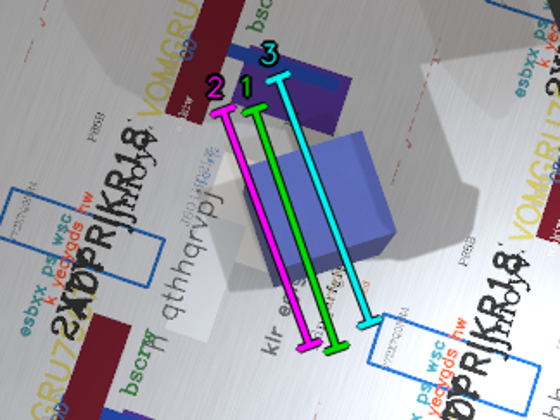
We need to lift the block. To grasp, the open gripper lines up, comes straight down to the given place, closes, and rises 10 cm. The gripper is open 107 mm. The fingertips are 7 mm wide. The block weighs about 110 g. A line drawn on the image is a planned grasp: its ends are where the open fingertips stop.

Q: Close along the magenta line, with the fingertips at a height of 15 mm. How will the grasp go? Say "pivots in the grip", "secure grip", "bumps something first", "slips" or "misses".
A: secure grip
